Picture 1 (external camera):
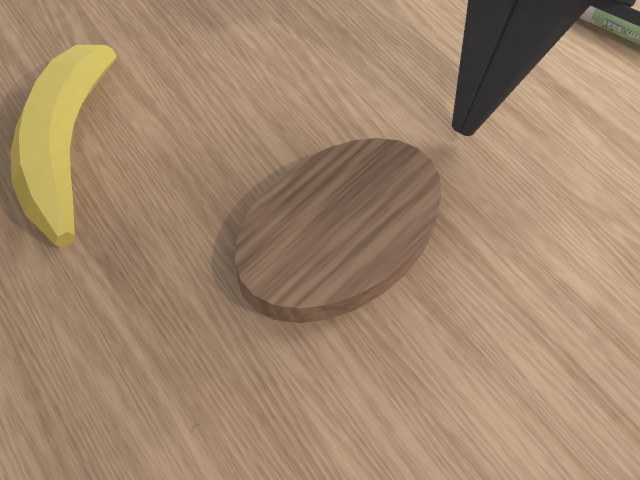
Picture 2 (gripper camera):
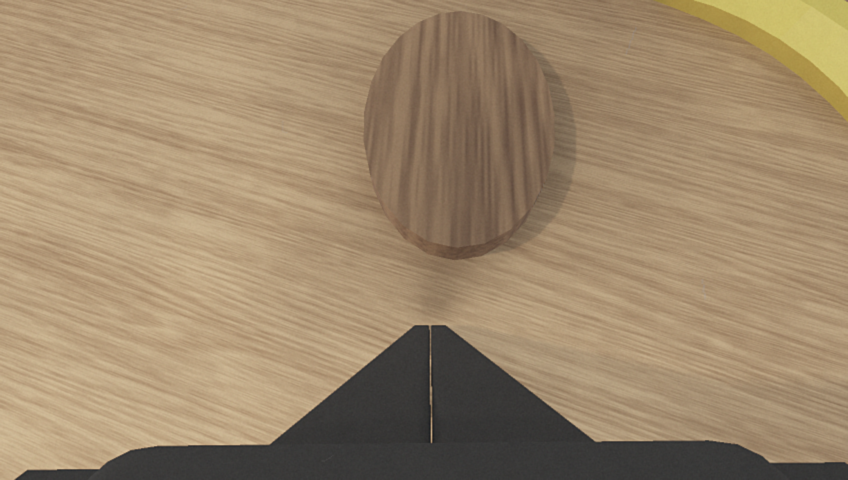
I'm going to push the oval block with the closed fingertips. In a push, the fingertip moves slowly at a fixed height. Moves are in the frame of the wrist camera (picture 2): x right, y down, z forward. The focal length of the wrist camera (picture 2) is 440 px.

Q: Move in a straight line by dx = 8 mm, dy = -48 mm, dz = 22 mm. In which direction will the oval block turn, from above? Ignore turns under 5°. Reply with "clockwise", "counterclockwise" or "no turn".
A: no turn

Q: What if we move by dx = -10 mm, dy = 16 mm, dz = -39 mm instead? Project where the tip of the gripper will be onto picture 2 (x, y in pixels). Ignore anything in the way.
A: (393, 425)

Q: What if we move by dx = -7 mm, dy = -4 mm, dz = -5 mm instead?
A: (409, 323)
